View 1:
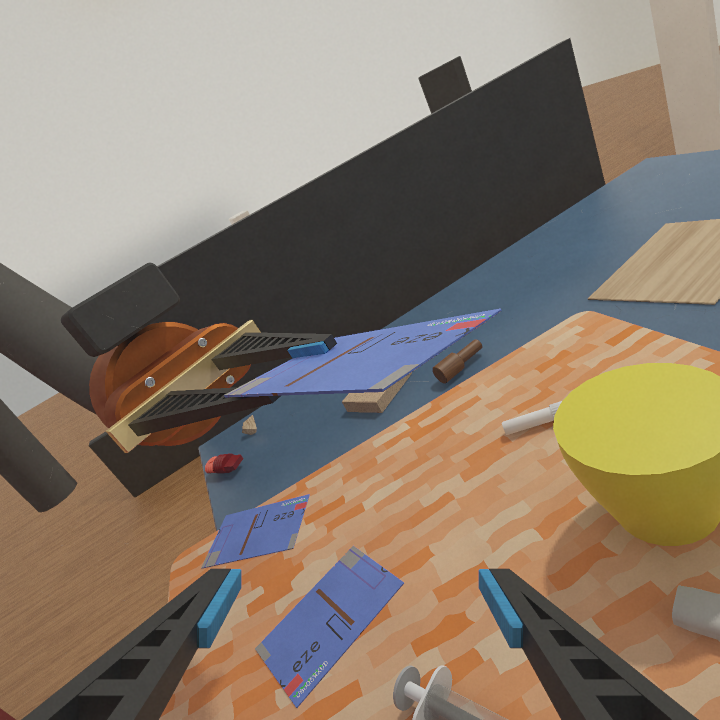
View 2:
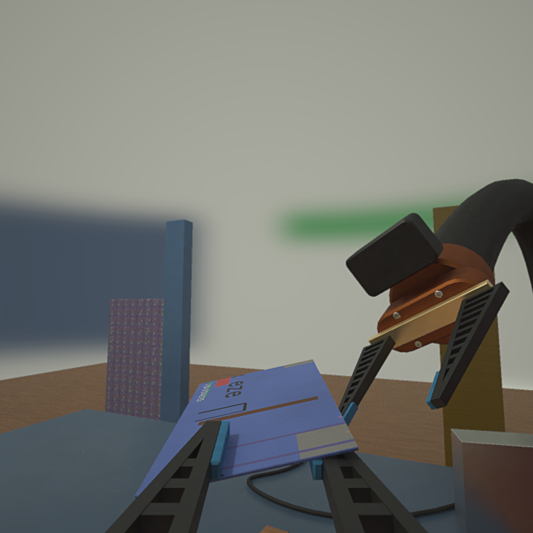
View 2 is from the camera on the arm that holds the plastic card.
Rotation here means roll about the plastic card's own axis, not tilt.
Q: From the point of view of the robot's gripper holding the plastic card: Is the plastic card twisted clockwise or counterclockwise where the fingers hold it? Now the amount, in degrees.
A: counterclockwise, 12°

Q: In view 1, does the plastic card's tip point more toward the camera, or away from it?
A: toward

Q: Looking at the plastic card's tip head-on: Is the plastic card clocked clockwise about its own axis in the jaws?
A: yes
